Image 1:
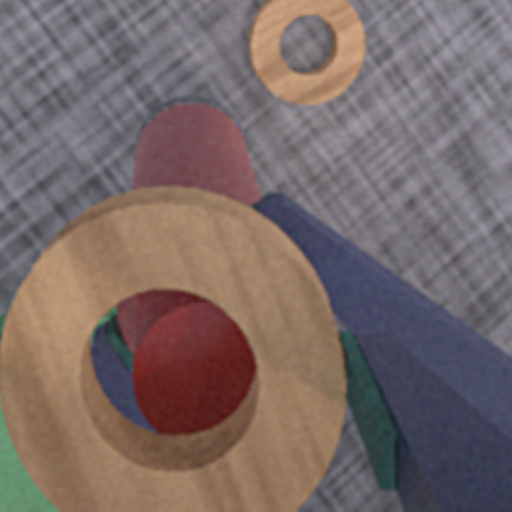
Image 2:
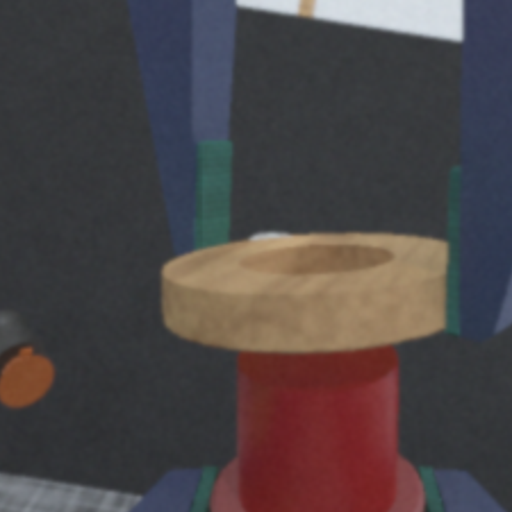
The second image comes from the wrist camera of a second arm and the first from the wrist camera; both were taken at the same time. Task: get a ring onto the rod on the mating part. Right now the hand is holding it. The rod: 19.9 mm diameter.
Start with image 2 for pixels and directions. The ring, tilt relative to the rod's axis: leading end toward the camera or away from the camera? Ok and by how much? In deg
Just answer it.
6° toward

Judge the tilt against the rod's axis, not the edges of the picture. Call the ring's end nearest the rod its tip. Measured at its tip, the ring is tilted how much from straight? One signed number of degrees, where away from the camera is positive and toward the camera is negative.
-6°

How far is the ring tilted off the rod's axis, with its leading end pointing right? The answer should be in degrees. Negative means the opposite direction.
2

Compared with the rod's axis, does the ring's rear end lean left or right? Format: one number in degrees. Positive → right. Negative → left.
-2

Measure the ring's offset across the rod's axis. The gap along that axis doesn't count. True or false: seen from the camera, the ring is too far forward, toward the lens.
False

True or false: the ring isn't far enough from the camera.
False

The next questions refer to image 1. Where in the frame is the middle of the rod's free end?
(208, 376)

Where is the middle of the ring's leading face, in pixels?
(173, 349)

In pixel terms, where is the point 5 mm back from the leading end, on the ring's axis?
(169, 373)

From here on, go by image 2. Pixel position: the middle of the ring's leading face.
(319, 304)

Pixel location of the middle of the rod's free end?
(317, 355)

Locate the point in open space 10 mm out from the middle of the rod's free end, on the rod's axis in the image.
(317, 276)

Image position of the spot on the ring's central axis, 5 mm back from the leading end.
(317, 266)

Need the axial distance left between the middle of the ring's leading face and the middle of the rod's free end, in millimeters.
3.8

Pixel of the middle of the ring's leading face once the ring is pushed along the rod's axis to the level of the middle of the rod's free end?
(319, 331)

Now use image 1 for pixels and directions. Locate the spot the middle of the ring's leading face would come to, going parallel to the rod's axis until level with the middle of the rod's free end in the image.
(173, 331)
